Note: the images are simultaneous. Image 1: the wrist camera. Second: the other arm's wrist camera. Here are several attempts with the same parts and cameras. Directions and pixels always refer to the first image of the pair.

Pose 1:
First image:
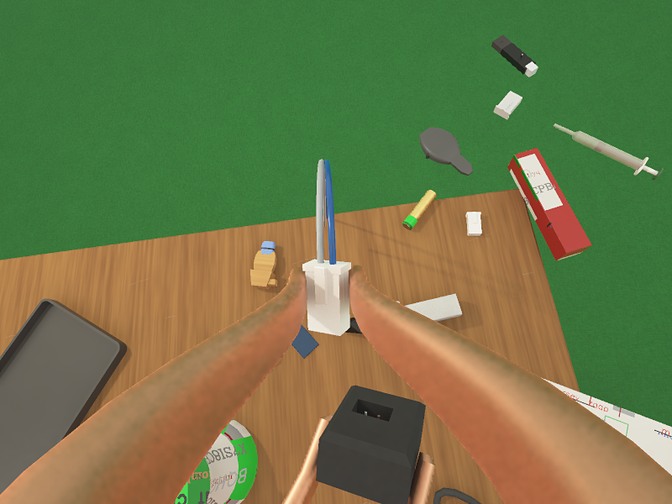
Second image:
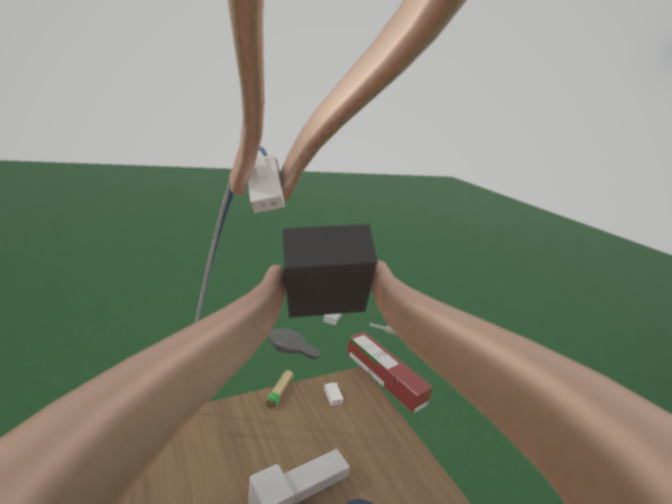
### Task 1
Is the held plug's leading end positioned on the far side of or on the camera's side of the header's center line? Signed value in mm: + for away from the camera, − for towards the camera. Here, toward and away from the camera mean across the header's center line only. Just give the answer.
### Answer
4

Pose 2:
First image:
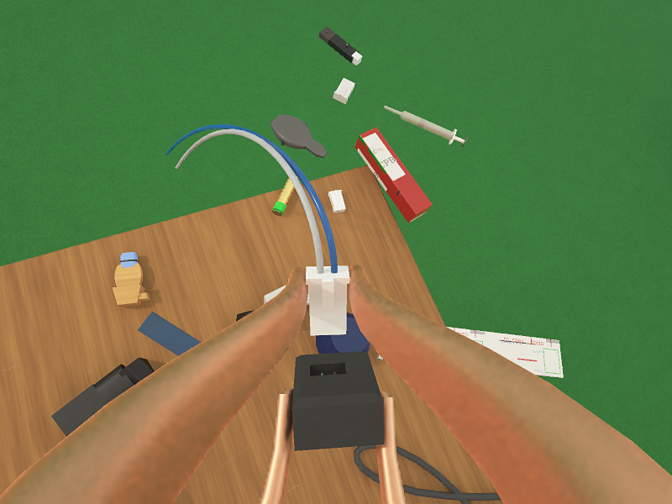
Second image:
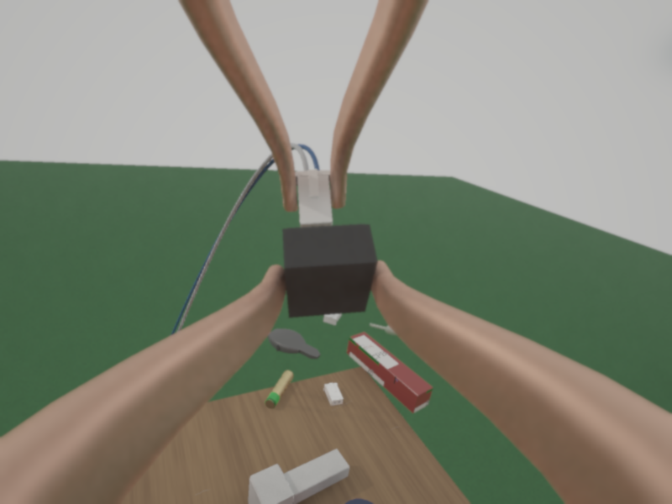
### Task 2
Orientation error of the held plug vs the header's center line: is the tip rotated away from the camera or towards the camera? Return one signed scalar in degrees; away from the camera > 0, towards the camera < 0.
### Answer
16
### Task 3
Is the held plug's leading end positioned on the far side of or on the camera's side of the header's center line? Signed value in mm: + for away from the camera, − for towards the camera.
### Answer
2
